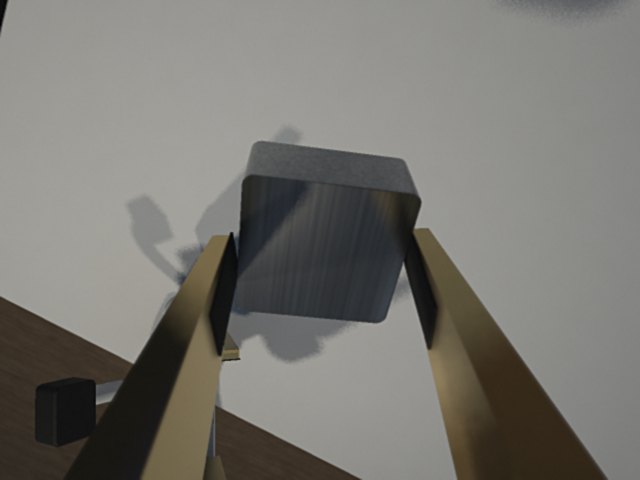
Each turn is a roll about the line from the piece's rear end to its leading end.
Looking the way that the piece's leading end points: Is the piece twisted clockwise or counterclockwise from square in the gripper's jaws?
Clockwise

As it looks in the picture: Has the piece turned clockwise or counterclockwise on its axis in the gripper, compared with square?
Clockwise
